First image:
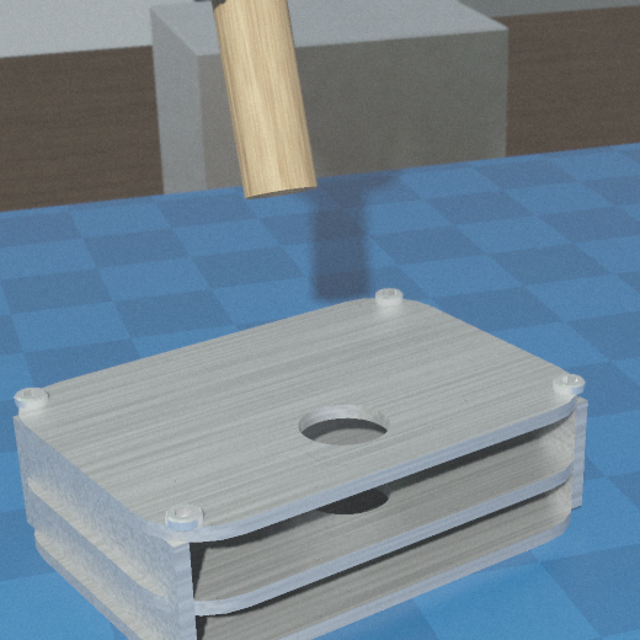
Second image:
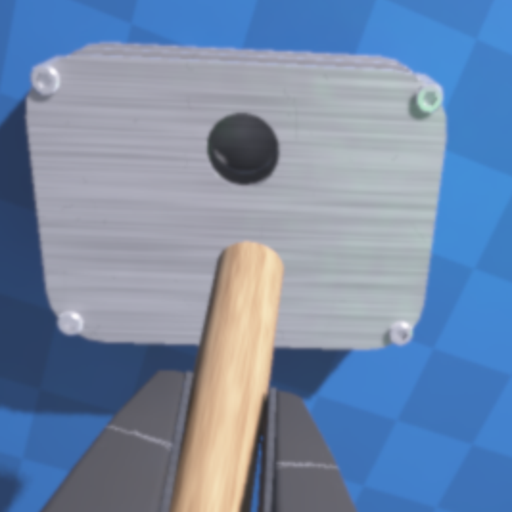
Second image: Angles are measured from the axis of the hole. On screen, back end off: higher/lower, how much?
Lower, 22°
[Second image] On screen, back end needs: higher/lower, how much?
Higher, 22°
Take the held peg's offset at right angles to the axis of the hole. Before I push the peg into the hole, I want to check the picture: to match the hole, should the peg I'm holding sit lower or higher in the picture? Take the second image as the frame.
higher
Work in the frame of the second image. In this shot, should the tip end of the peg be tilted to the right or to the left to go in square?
It should be tilted to the left.
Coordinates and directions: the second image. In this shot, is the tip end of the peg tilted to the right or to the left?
It's tilted to the right.
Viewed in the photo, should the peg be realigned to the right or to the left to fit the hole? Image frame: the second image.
Left
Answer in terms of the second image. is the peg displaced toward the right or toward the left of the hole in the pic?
toward the right
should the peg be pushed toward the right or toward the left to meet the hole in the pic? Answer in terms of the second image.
toward the left
